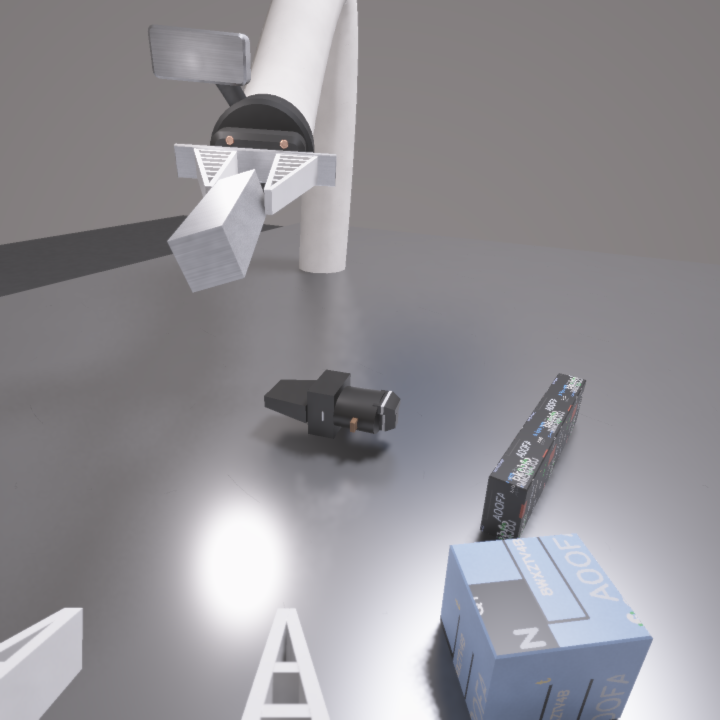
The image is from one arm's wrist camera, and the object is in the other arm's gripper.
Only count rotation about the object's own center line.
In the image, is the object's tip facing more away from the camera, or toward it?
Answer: toward

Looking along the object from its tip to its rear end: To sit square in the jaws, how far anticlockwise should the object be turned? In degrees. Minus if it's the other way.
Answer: -19
